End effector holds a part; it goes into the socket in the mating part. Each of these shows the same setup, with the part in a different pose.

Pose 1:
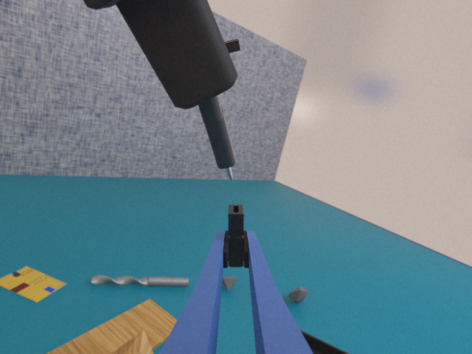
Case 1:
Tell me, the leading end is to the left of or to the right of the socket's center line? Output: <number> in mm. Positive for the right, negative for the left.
-2
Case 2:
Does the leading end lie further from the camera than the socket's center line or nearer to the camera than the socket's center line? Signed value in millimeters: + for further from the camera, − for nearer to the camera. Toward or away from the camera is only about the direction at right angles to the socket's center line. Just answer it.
9
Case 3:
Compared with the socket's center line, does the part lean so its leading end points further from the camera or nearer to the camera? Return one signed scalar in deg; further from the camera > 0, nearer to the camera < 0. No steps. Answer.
23
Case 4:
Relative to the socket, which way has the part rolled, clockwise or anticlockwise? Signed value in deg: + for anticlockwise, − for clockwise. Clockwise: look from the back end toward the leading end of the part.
2
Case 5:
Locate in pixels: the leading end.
(230, 175)
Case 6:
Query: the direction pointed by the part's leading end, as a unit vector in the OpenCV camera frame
[0.22, 0.80, 0.56]

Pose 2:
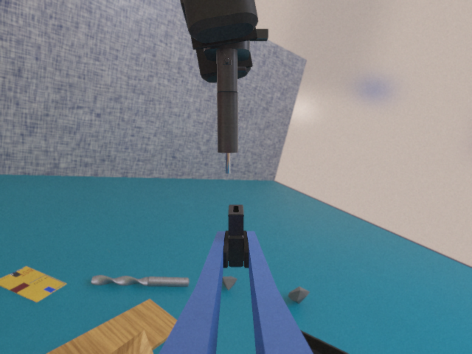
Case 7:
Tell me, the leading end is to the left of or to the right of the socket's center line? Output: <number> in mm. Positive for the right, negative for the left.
-3
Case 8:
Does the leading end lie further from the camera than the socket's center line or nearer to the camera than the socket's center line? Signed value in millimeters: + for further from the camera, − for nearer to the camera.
-3
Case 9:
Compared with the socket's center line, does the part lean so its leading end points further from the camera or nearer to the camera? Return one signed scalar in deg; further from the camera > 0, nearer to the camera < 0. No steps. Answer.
-2
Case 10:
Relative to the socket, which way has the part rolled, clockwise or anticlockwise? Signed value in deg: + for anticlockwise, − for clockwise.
1
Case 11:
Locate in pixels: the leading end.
(228, 172)
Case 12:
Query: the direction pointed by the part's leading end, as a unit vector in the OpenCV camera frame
[0.00, 0.99, 0.16]

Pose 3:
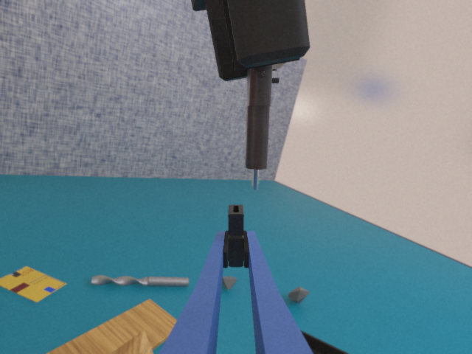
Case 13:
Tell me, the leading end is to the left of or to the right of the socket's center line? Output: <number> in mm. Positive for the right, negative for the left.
8
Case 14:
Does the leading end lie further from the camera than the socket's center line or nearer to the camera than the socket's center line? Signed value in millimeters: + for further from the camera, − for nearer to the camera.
-8
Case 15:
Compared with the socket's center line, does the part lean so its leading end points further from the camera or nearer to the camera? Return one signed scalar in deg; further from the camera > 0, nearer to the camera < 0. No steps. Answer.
1
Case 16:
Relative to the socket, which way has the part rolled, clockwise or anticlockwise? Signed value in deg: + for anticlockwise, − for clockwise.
2
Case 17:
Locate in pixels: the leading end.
(254, 187)
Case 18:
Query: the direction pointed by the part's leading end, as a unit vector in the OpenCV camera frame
[-0.02, 0.98, 0.22]

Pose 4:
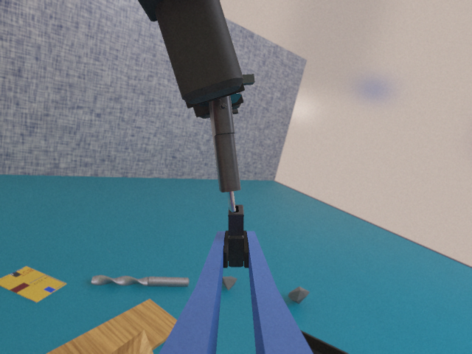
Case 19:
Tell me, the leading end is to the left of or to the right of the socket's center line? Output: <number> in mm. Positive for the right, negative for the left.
-2
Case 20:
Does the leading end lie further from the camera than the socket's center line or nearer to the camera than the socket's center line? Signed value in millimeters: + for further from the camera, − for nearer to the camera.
-4
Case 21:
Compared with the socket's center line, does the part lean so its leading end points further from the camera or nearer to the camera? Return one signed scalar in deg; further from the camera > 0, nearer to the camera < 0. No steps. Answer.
-9
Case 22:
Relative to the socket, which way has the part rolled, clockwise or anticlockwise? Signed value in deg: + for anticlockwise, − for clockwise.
10
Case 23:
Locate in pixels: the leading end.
(232, 210)
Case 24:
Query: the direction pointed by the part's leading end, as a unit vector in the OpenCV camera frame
[0.12, 0.99, 0.05]
